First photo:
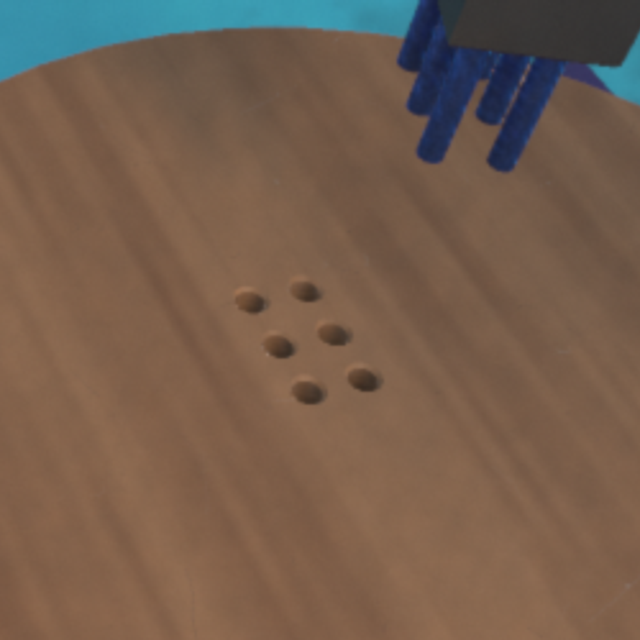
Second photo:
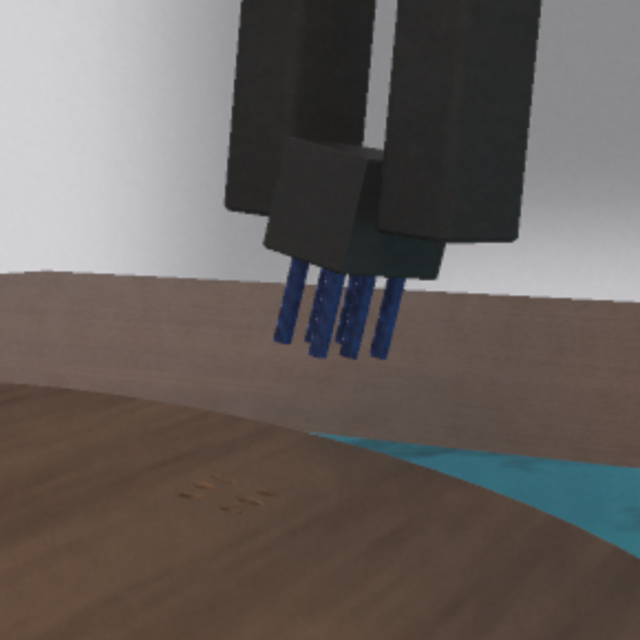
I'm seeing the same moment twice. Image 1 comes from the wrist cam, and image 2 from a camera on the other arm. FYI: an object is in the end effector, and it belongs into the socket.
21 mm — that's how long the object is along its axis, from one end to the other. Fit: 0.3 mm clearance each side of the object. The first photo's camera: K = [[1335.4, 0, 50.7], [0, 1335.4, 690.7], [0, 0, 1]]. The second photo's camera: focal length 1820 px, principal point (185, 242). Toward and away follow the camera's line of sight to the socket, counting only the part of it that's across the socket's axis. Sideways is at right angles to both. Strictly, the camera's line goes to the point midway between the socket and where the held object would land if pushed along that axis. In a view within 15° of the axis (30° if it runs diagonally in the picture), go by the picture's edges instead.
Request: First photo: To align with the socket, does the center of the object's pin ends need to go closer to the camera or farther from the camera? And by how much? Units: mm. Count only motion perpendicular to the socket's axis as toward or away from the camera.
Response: Closer, 6 mm
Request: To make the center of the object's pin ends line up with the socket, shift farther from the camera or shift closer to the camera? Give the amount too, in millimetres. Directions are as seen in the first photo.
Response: Closer, 6 mm
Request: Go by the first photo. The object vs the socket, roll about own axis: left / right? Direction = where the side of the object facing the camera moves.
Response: Left
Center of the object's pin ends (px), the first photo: (453, 112)
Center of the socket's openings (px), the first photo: (306, 338)
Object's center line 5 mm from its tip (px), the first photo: (482, 46)
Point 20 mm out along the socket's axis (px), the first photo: (390, 118)
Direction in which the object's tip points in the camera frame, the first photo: [-0.13, 0.52, 0.85]
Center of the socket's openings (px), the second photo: (228, 493)
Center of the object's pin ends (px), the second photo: (330, 349)
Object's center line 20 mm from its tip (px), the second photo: (373, 167)
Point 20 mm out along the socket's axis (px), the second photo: (266, 315)
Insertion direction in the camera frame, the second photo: [-0.20, 0.97, 0.13]
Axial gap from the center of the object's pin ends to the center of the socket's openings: 18 mm
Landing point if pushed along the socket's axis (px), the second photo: (294, 509)
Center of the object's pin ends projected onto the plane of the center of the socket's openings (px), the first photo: (371, 304)
